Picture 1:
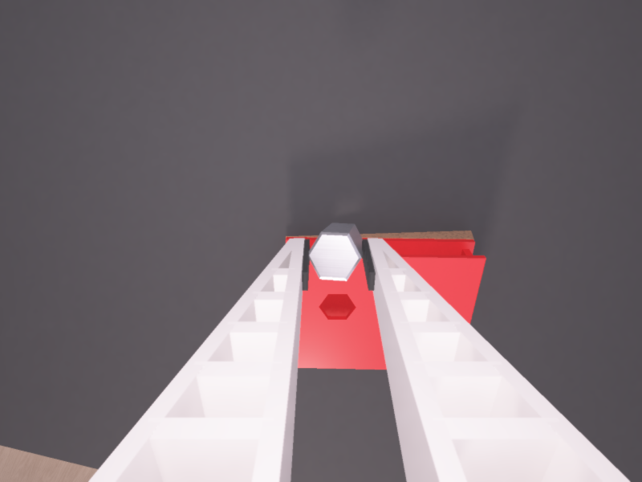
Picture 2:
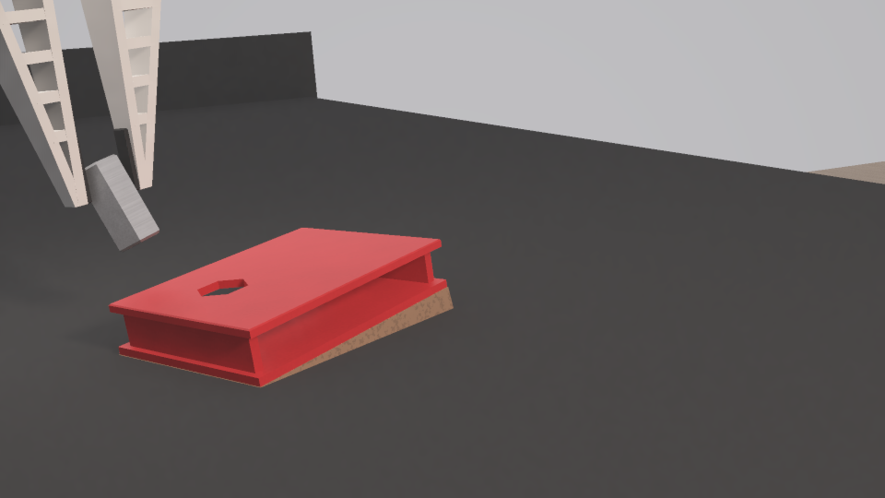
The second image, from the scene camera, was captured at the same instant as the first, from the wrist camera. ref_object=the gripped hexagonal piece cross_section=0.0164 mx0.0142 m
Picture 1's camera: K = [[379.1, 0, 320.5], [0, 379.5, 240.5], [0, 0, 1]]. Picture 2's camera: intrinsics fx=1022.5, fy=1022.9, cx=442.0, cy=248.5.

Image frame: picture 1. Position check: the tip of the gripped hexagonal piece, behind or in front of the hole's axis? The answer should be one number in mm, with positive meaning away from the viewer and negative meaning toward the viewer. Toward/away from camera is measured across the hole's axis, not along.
-39
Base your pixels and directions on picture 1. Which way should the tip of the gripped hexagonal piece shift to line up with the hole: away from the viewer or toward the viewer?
away
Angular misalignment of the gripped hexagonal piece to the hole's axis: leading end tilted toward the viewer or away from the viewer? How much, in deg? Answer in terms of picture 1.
away, 20.7°
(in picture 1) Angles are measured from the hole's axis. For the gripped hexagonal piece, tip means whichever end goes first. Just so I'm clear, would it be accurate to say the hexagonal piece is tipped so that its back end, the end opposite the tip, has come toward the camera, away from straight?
Yes
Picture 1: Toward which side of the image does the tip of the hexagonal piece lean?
Right
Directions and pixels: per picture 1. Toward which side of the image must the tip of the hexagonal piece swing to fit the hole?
Left
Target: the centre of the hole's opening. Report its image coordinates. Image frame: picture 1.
(337, 307)
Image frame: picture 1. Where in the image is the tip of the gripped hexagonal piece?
(342, 242)
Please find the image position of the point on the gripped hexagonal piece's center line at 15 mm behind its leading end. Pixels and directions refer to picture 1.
(338, 249)
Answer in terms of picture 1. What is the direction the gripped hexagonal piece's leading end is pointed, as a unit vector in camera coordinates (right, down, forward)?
[0.15, -0.14, 0.98]
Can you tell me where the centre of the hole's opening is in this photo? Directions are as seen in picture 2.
(222, 287)
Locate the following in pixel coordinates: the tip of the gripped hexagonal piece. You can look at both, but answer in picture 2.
(140, 242)
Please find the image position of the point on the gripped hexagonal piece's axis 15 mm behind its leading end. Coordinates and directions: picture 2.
(117, 202)
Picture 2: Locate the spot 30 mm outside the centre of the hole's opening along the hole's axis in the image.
(203, 192)
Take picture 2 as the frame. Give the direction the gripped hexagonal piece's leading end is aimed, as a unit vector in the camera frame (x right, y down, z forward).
[0.47, 0.87, 0.13]
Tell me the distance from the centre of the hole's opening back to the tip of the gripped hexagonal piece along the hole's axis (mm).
11 mm
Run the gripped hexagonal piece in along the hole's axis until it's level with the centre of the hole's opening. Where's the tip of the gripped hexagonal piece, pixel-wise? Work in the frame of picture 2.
(148, 275)
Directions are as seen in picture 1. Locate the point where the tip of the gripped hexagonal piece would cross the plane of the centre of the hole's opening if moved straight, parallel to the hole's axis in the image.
(342, 228)
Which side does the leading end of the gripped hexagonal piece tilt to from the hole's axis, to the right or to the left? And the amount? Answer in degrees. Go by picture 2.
right, 17.4°
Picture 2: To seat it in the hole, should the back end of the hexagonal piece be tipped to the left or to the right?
right
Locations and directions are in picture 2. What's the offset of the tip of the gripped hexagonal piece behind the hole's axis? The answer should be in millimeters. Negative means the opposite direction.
33
